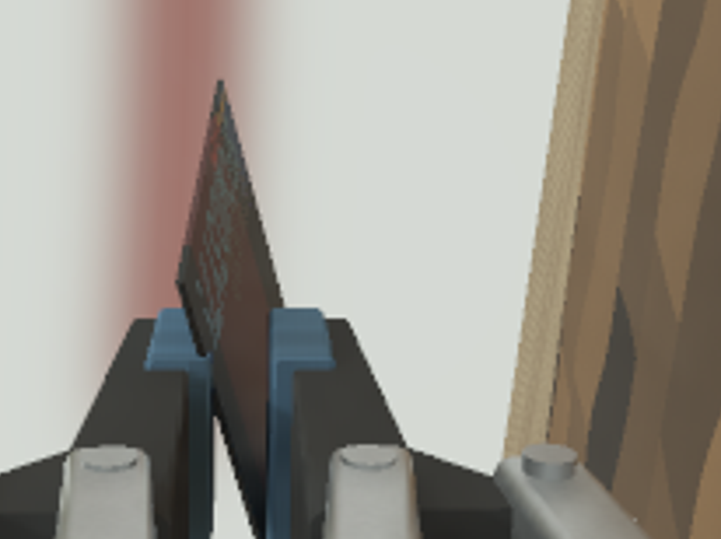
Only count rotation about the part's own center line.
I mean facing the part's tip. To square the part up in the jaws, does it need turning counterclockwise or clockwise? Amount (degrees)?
15.1 degrees counterclockwise

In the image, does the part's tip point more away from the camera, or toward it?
away

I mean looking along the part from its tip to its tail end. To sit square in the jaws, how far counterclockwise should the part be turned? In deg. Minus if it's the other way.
15.1

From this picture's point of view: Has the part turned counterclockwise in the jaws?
yes
